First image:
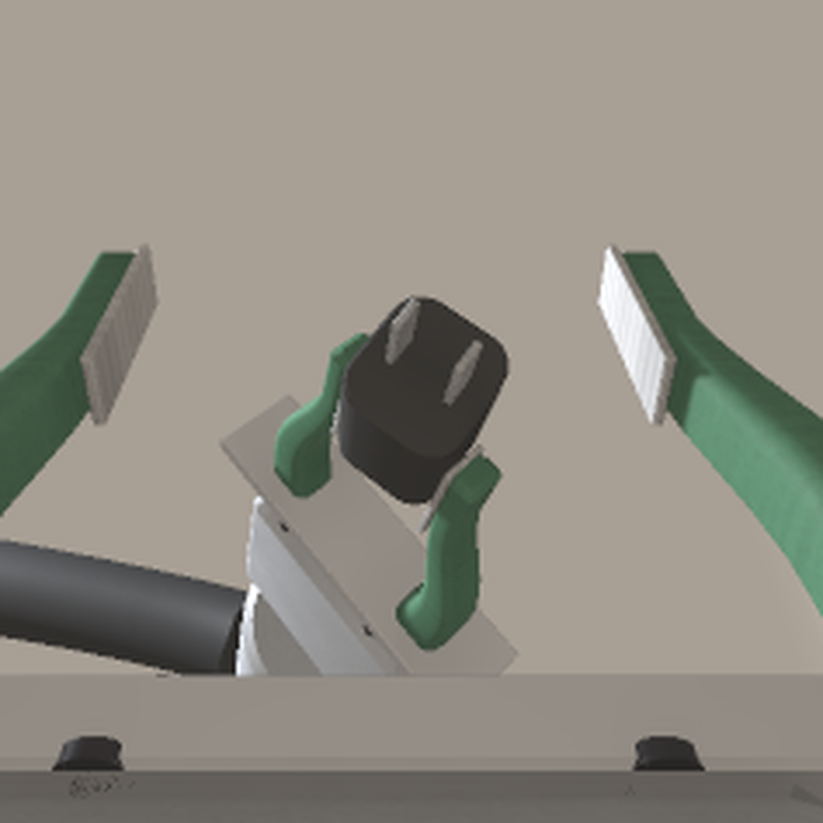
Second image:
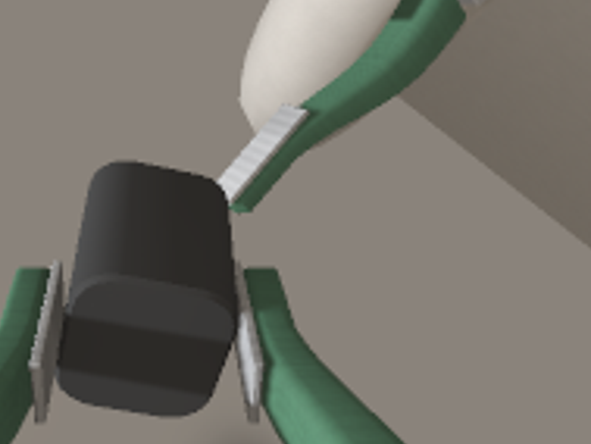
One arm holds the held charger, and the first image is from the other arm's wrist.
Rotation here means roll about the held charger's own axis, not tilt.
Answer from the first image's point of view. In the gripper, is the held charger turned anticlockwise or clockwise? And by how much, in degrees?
12° anticlockwise
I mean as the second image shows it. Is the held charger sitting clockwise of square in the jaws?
yes
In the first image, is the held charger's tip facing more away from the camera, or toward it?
toward
